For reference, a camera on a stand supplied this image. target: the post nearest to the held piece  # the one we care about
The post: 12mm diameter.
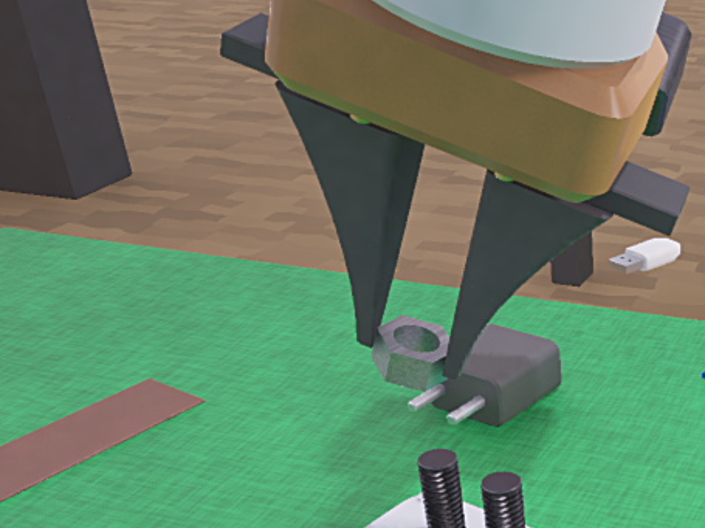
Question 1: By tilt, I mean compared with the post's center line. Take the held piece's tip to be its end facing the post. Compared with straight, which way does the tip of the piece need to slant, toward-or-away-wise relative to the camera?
Toward the camera
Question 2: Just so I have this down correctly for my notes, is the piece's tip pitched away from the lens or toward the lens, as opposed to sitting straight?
Away
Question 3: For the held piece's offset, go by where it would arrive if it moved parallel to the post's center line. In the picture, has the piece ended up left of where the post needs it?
Yes
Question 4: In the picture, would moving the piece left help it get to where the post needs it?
No
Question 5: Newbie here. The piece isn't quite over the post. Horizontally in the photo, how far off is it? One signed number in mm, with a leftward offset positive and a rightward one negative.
+4.1 mm
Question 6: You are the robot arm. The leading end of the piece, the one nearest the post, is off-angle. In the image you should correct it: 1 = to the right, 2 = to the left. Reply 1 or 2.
1
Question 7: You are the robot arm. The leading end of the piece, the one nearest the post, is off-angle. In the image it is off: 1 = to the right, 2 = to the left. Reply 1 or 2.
2
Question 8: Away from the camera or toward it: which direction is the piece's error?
Away from the camera.
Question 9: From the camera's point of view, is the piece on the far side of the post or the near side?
The far side
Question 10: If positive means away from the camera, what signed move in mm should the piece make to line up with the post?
-4.1 mm
